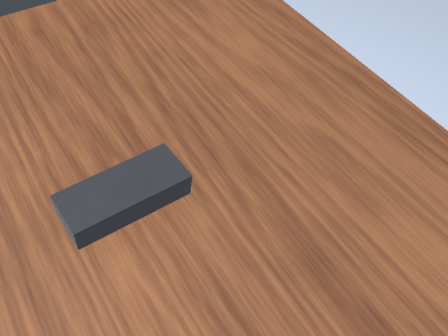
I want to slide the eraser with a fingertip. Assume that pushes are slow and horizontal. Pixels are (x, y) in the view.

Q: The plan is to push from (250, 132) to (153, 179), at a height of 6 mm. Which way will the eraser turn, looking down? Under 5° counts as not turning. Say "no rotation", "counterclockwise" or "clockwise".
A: no rotation
